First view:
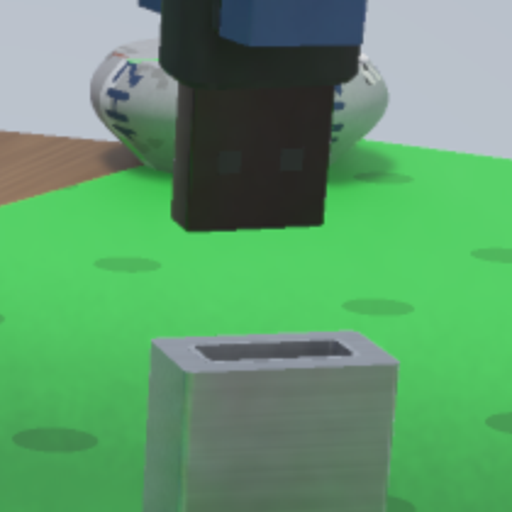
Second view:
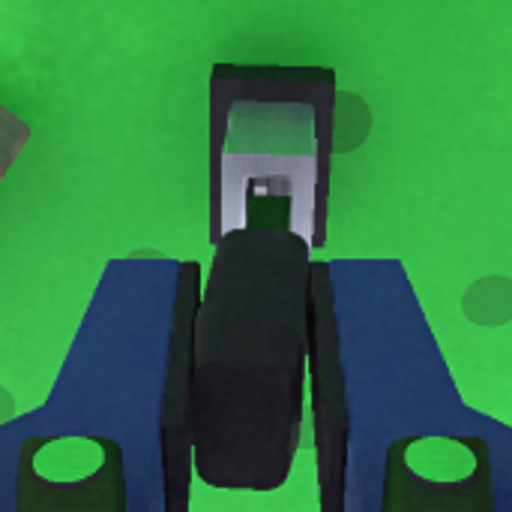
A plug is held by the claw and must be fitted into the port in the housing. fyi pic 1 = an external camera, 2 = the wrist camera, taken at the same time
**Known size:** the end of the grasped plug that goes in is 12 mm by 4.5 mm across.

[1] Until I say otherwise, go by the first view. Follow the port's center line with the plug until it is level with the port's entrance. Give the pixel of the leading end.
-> (238, 350)
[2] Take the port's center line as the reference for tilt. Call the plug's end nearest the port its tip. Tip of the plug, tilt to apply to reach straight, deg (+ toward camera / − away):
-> 3°
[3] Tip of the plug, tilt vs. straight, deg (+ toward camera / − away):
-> -3°
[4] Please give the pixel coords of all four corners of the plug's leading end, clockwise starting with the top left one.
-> (169, 219), (306, 213), (324, 227), (185, 234)
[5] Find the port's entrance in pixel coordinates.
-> (273, 350)
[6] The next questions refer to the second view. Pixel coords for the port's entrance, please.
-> (266, 226)
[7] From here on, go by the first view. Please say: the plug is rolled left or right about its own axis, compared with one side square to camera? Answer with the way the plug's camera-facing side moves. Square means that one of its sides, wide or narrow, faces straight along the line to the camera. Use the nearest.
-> right
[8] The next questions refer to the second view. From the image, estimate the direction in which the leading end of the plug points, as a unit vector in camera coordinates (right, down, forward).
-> [0.08, -0.50, 0.86]
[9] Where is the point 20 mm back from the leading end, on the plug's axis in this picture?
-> (256, 335)
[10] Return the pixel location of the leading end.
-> (271, 244)
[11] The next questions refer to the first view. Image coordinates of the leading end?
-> (246, 223)
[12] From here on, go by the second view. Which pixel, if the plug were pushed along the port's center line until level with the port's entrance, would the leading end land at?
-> (272, 204)
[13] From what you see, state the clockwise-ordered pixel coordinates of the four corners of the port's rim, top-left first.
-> (246, 177), (290, 178), (286, 273), (244, 272)
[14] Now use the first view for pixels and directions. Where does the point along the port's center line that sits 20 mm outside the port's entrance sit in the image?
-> (291, 108)
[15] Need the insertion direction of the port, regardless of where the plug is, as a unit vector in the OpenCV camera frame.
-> [-0.01, 0.90, 0.43]
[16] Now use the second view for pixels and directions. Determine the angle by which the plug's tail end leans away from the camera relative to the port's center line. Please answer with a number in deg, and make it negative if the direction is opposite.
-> -1
